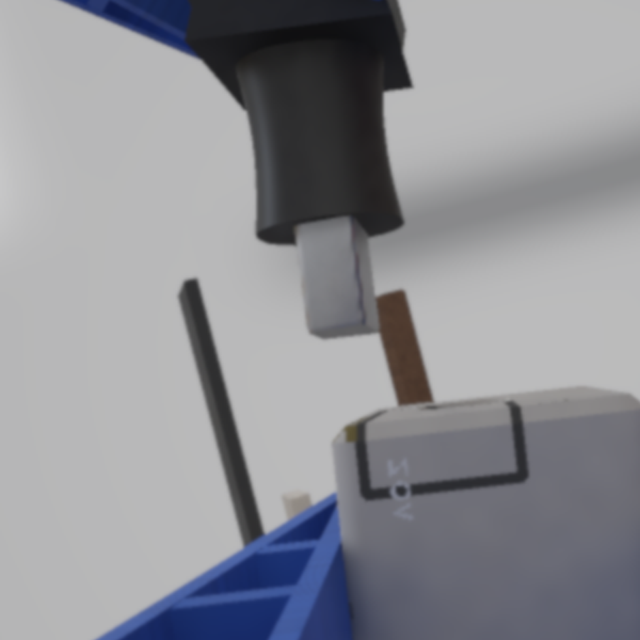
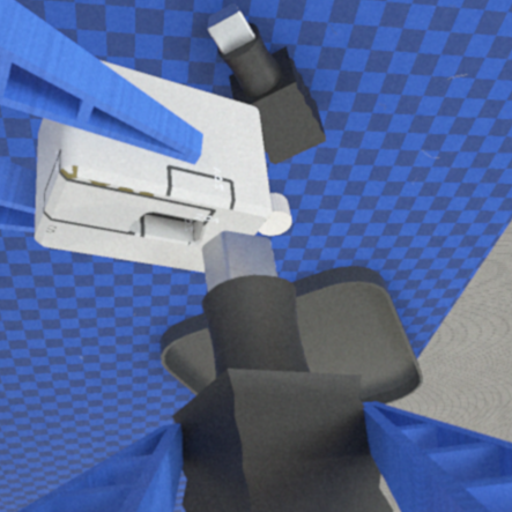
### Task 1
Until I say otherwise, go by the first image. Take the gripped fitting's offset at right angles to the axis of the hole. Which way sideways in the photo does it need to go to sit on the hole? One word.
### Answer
right
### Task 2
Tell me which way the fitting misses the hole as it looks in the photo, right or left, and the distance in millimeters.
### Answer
Left, 14.4 millimeters
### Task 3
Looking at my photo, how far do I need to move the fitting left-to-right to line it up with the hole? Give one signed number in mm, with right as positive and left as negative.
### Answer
+14.4 mm
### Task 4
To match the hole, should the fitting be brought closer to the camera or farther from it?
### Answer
Closer
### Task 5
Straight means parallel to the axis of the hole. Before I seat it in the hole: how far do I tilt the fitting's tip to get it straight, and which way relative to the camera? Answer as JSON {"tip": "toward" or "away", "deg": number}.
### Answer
{"tip": "away", "deg": 3}
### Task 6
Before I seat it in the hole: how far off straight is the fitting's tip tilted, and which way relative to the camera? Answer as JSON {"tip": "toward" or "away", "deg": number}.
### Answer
{"tip": "toward", "deg": 3}
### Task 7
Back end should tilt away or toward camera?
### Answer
toward
